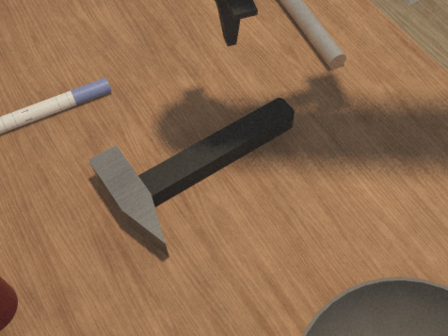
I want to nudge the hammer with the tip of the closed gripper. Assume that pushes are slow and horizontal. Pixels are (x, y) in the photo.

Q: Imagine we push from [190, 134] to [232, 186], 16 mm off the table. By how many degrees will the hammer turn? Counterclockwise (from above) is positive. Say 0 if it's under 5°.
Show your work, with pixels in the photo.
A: In the photo, it goes mostly down.
The center of mass is at [137, 190].
The push's line passes right of the center of mass.
Pushing down, right of the center of mass, turns it clockwise.
Answer: -37
